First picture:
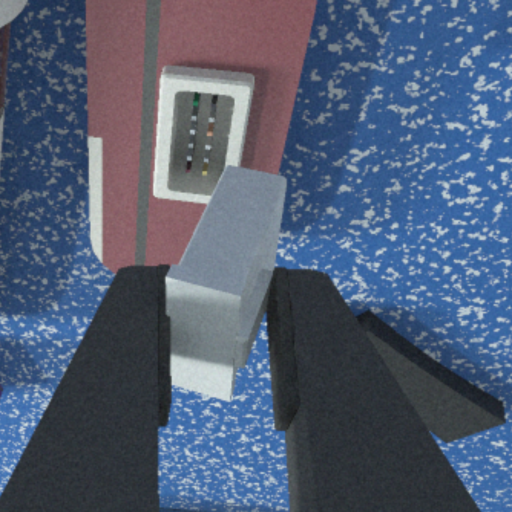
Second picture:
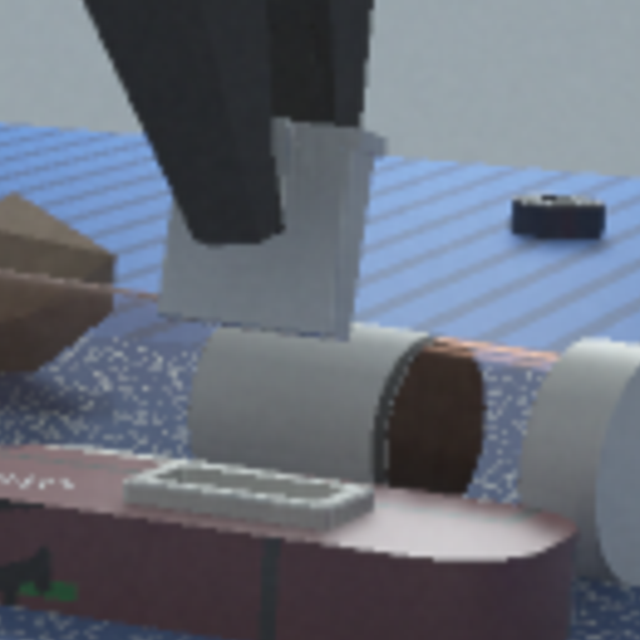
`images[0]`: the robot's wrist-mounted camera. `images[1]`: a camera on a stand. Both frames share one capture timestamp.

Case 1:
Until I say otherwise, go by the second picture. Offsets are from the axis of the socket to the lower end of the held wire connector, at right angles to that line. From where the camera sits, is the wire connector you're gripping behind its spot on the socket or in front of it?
In front

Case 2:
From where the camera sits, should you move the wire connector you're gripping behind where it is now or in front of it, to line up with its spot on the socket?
Behind

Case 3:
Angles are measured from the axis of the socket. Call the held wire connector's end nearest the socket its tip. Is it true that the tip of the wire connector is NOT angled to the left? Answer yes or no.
no

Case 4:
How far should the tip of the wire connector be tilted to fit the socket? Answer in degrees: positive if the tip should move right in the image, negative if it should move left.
+5°

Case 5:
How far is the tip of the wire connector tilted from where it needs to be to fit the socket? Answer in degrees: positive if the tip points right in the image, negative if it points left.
-5°

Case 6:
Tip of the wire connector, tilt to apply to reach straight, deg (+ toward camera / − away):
-11°
